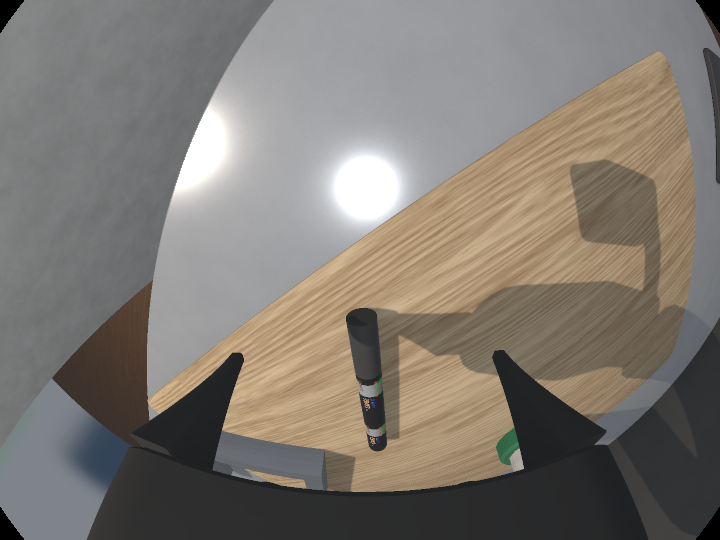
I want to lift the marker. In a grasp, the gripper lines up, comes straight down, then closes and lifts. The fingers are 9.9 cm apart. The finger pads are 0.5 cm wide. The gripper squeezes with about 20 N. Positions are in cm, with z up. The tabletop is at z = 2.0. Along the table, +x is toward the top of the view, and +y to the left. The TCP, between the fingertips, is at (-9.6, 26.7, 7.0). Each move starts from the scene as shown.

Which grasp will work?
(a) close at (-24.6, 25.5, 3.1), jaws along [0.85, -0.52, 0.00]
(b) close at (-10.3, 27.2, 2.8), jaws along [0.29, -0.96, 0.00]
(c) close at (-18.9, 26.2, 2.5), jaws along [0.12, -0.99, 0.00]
(c)
